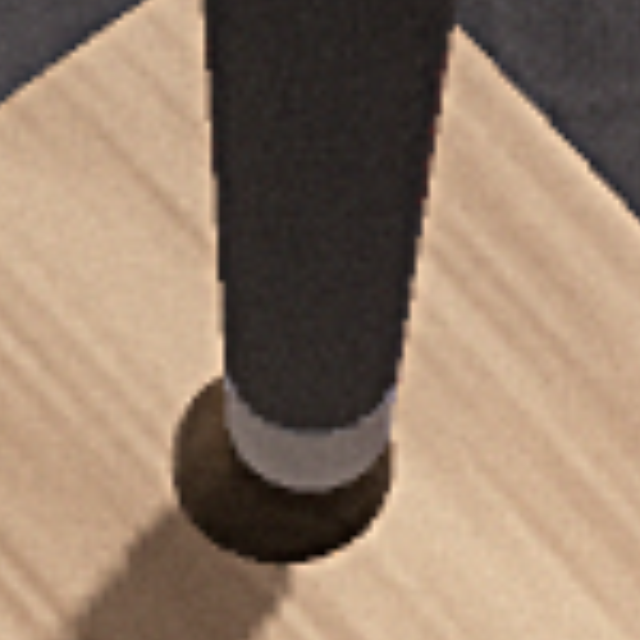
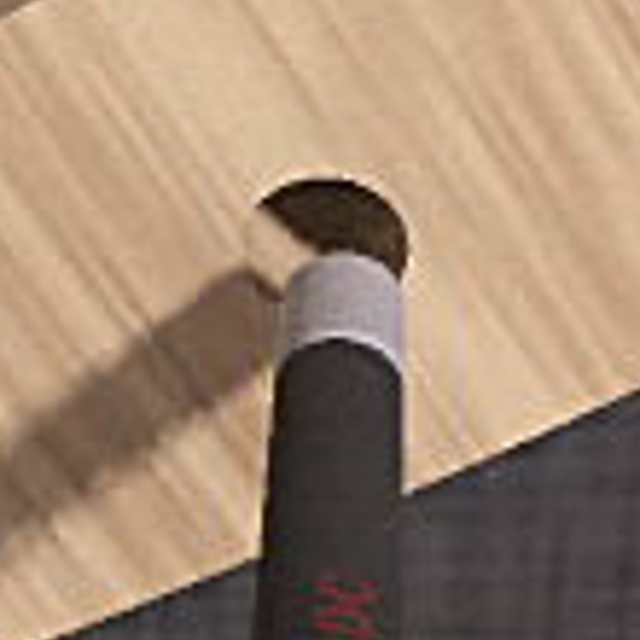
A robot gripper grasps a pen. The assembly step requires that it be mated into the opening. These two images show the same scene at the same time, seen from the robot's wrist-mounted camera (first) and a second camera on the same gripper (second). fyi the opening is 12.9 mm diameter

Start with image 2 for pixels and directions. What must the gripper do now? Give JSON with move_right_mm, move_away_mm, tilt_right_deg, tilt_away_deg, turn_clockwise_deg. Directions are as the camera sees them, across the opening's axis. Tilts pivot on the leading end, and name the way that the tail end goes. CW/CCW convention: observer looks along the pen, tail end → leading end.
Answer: {"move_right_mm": -1.5, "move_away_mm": 0.2, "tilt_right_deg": 0, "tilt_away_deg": 0, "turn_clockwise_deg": 0}
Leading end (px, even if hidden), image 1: (309, 418)
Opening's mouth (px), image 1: (282, 460)
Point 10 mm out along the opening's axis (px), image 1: (284, 411)
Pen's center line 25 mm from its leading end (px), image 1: (316, 269)
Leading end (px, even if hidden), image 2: (342, 297)
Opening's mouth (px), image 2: (324, 249)
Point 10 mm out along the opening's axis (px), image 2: (321, 319)
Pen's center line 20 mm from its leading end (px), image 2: (335, 454)
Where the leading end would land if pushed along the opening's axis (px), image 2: (344, 247)
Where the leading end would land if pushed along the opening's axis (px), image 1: (307, 454)
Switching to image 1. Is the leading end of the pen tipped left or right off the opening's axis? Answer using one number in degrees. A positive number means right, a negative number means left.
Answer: 0
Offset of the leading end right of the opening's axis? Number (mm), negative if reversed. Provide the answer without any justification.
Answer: 1
